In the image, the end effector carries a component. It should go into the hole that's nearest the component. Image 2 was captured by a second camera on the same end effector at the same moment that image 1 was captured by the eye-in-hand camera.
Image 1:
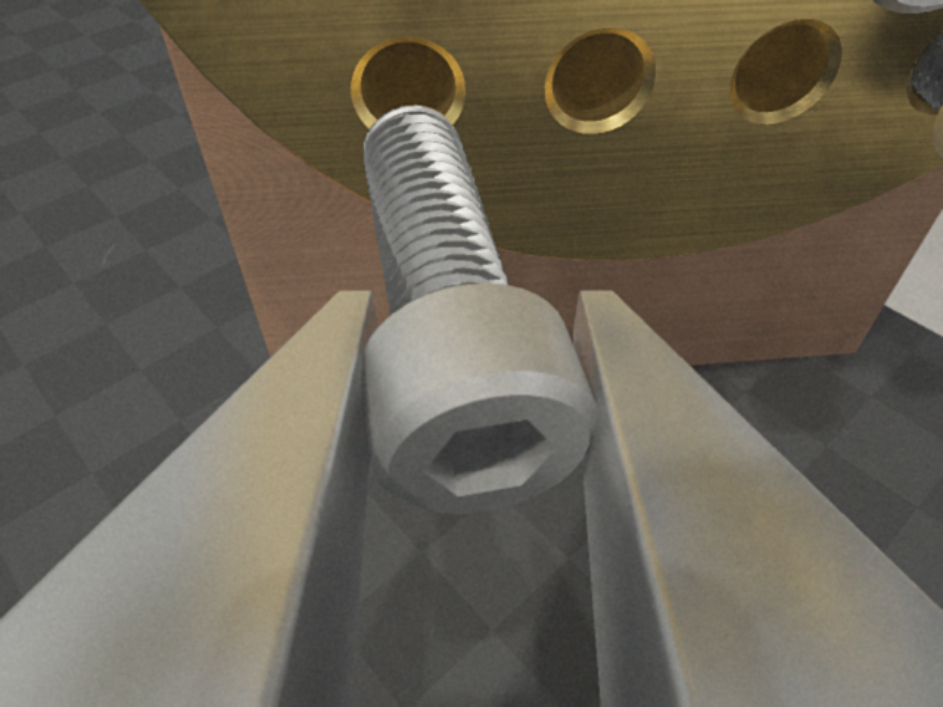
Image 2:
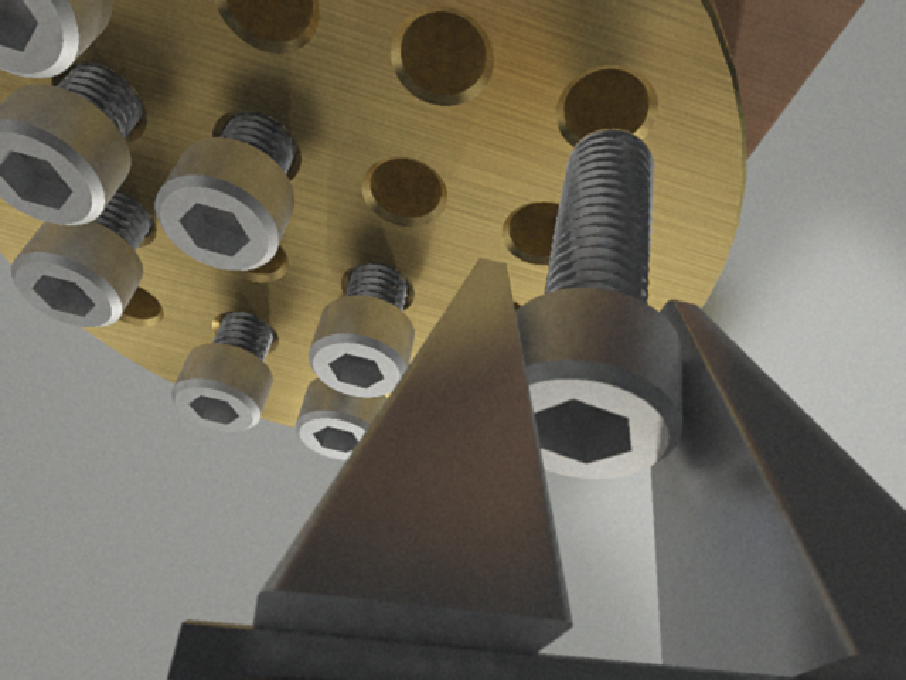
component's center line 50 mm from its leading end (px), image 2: [593, 317]
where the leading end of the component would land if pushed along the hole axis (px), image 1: [407, 93]
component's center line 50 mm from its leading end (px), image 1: [455, 322]
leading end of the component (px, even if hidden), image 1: [411, 148]
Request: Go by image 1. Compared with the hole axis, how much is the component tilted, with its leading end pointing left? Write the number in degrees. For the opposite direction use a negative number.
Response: 6
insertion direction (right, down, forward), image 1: [-0.10, -0.74, 0.66]
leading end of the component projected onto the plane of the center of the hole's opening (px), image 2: [607, 112]
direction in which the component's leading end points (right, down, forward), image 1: [-0.20, -0.73, 0.66]
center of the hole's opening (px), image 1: [408, 93]
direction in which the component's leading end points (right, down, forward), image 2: [0.21, -0.73, 0.65]
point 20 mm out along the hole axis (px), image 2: [609, 159]
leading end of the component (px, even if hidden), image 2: [610, 164]
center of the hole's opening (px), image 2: [606, 112]
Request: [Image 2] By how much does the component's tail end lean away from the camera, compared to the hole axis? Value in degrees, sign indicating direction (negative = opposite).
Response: -2
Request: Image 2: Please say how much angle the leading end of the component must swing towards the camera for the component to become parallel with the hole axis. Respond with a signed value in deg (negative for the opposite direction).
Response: 2
